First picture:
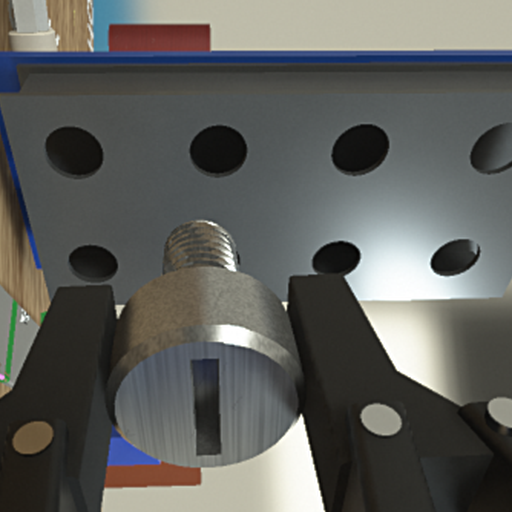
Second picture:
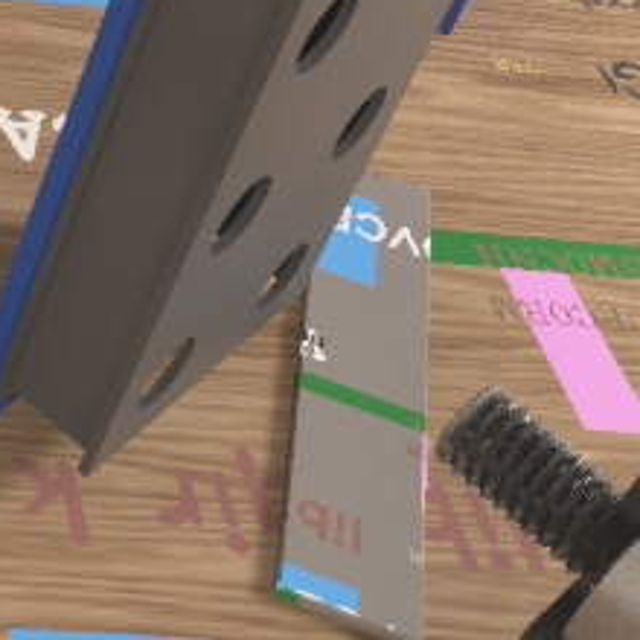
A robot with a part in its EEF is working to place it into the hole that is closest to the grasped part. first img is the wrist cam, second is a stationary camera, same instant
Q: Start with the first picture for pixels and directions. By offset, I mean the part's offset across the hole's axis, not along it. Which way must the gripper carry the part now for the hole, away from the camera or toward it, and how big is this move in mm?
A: Away from the camera, 1.3 mm.

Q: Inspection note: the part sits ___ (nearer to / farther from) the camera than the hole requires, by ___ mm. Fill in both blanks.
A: Nearer to, 1.3 mm

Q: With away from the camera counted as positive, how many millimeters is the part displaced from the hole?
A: -1.3 mm

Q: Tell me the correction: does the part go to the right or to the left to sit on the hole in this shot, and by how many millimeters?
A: To the right, 6.5 millimeters

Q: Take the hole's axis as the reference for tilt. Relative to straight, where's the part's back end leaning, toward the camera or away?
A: It's leaning toward the camera.

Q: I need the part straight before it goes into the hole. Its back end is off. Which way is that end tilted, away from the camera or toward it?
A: Toward the camera.

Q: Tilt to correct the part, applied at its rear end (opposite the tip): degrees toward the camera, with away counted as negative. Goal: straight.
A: -7°
